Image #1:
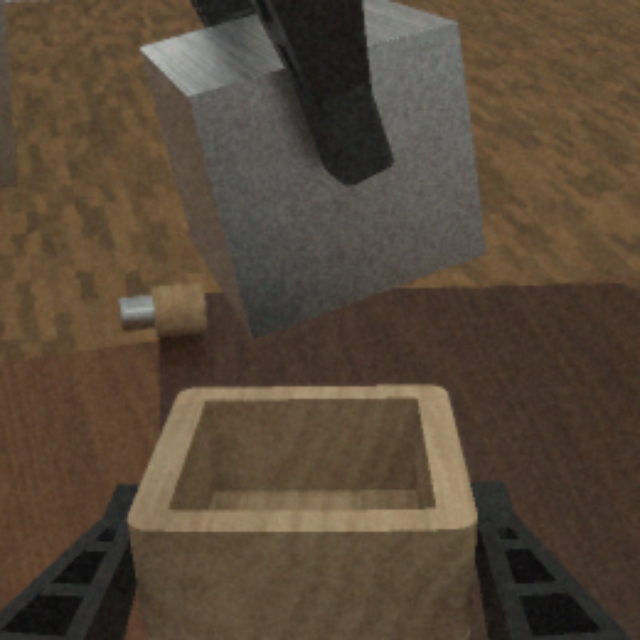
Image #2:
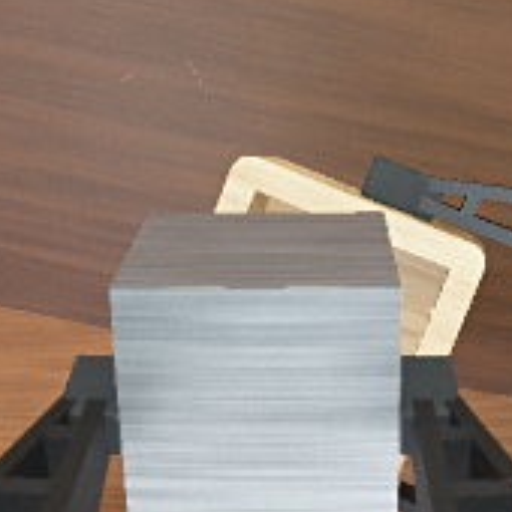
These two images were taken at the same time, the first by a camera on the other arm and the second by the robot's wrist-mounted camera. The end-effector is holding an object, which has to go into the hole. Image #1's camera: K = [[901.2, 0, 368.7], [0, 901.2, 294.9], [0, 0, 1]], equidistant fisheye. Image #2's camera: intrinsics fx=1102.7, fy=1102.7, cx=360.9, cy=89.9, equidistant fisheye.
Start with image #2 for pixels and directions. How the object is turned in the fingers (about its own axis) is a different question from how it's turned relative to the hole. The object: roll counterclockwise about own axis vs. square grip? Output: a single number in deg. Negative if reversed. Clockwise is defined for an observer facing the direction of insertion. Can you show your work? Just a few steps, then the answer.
Across its leading end, its midline runs from (154, 321) to (383, 320)
Square in the fingers, that would run from (154, 321) to (383, 320)
So it's rolled about 0°
Answer: 0
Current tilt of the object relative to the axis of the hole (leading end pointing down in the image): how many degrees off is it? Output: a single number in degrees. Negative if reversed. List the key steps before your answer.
Leading end at (268, 321)
30 mm back along its center line: (260, 396)
If it were straight, that would be at (230, 351)
The difference has a component of 45.4 px down in the image
At about 6.66 px/mm, that's 45.4 / 6.66 = 6.8 mm
Its back end leans asin(6.8 / 30) = 13° that way, so its leading end points up in the image
Answer: -13
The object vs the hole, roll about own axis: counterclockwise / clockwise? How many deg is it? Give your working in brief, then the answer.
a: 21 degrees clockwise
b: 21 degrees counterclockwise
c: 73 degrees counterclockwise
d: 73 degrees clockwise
Across its leading end, its midline runs from (154, 321) to (383, 320)
Matched to the hole, that would run from (160, 282) to (375, 358)
So it's rolled about 21° counterclockwise
Answer: b
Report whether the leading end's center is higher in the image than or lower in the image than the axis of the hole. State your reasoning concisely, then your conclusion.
Leading end at (268, 321), hole at (313, 325)
Gap along the axis ≈ 35.9 mm
Pushed straight in, it lands at (301, 296)
Its miss has a component of 28.6 px up in the image
Scale that way ≈ 4.83 px/mm
Offset = 28.6 / 4.83 = 5.9 mm
Answer: Higher
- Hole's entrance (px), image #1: (306, 448)
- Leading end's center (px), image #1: (327, 247)
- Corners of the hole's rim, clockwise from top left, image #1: (205, 399), (417, 397), (436, 508), (167, 510)
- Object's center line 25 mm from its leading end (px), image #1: (299, 110)
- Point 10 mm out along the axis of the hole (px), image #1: (304, 397)
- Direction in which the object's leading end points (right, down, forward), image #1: [0.16, 0.85, 0.50]
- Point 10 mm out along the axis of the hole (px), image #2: (306, 333)
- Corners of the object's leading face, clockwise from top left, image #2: (149, 211), (384, 211), (382, 422), (161, 422)
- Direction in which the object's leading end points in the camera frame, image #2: [-0.04, -0.16, 0.99]
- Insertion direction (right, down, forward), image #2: [0.10, 0.06, 0.99]
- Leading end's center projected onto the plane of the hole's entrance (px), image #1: (332, 436)
